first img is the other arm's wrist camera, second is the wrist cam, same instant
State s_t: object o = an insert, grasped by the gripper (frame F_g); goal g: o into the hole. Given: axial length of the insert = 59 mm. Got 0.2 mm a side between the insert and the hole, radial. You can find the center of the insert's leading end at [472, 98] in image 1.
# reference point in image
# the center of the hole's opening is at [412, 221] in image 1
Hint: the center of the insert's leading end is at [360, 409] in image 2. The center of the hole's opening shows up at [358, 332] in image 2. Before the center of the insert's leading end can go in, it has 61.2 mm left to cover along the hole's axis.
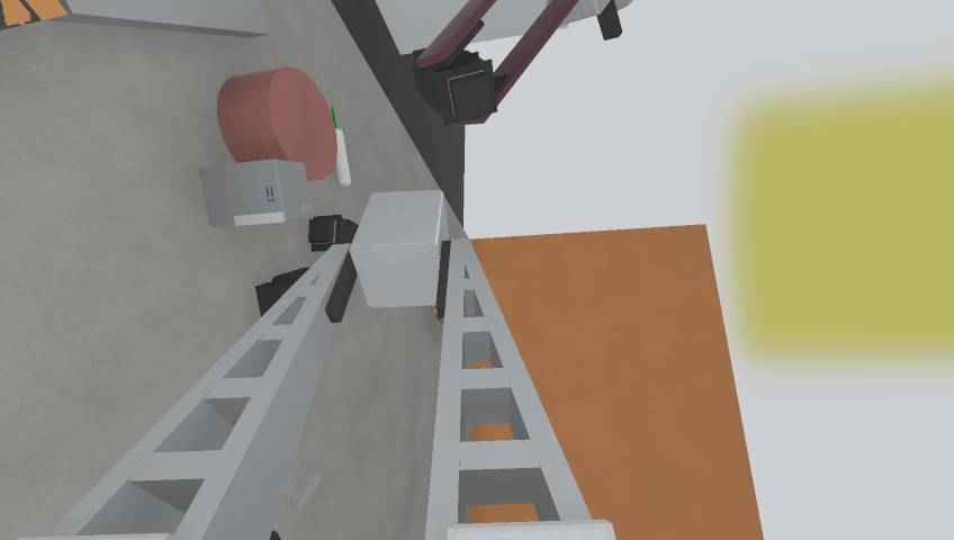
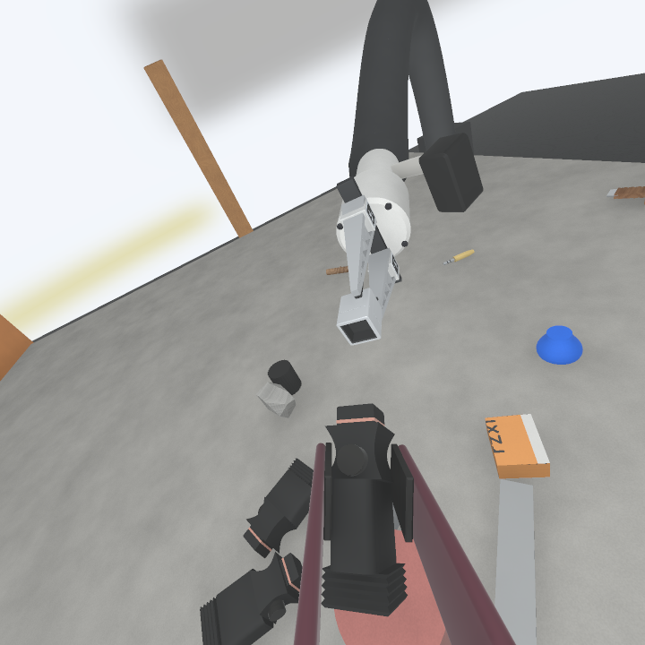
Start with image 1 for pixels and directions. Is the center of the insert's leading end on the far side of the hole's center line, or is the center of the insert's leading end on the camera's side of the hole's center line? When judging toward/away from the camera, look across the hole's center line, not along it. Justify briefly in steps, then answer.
Image 1: tip at [472, 98], hole at [412, 221]
Image 2: tip at [360, 409], hole at [358, 332]
Let g be the gap along the axis, d the offset away from image 1's camera, and s the offset to the right in image 1
s ≈ 15.2 mm
In image 1 it looks 51.1 mm out along the axis: 0.57 g - 0.82 d + 0.1 s = 51.1
In image 2 it looks 30.0 mm out along the axis: 0.75 g + 0.43 d - 0.51 s = 30.0
Solving: g = 60.8 mm, d = -18.2 mm
=> camera's side

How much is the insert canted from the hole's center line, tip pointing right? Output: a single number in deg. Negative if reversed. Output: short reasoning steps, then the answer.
Tip at [472, 98]
50 mm back along its center line: [443, 72]
If it were straight, that would be at [472, 67]
The difference has a component of 27.7 px left
At about 2.07 px/mm, that's 27.7 / 2.07 = 13.4 mm
Its back end leans asin(13.4 / 50) = 16° that way, so its tip points right
=> 16

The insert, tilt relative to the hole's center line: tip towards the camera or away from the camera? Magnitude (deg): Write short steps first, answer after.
Tip at [472, 98]
50 mm back along its center line: [443, 72]
If it were straight, that would be at [472, 67]
The difference has a component of 8.2 px away from the camera
At about 2.27 px/mm, that's 8.2 / 2.27 = 3.6 mm
Its back end leans asin(3.6 / 50) = 4° that way, so its tip points towards the camera
=> 4° towards

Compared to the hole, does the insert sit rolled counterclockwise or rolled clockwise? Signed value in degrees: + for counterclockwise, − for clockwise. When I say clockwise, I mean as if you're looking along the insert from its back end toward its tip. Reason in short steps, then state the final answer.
Across its tip, its midline runs from [455, 103] to [489, 94]
Matched to the hole, that would run from [455, 101] to [489, 96]
So it's rolled about 6° clockwise
=> -6

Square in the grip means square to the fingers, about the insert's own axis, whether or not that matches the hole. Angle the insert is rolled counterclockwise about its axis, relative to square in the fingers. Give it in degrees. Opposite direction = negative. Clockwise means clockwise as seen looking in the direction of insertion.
23

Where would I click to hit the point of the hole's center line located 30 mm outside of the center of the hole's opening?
[422, 173]

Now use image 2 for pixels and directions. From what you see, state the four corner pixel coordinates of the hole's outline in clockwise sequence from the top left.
[341, 326], [365, 320], [376, 337], [352, 342]

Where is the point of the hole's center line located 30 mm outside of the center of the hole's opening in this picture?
[354, 375]

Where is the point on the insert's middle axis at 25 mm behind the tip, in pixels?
[363, 479]

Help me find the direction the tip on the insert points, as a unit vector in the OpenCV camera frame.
[0.02, -0.88, 0.48]

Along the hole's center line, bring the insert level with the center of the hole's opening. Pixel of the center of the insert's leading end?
[369, 303]

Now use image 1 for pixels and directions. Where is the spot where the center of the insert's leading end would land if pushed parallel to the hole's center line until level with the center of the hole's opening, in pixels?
[474, 170]
